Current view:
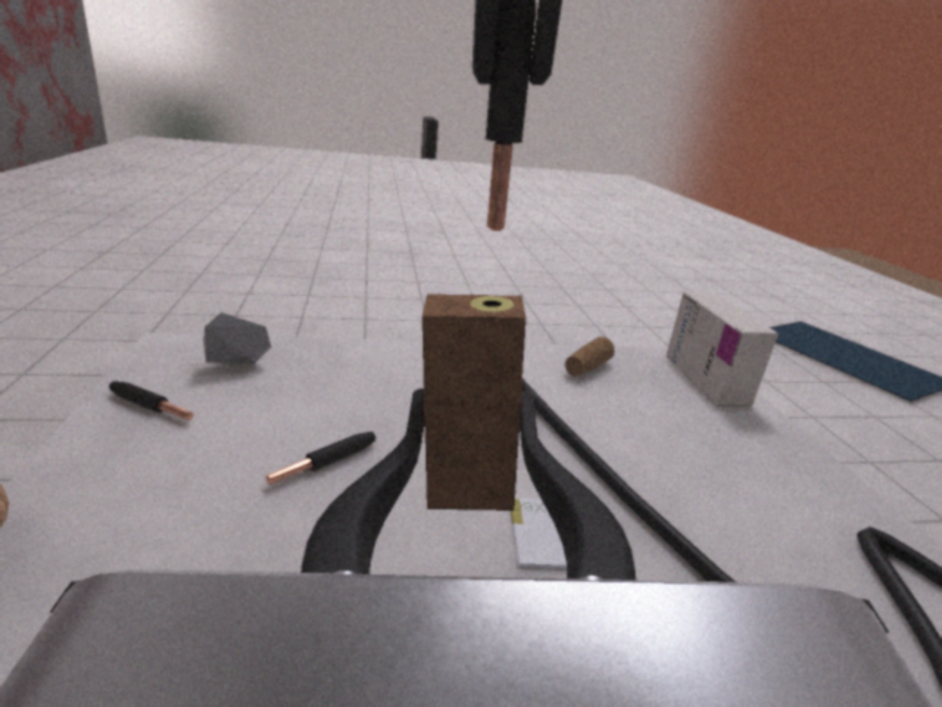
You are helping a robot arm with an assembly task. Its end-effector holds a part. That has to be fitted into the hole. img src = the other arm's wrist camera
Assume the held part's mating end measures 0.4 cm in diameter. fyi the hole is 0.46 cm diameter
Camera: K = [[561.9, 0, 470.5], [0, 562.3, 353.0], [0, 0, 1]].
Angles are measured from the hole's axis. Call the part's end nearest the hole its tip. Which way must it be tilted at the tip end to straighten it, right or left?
right
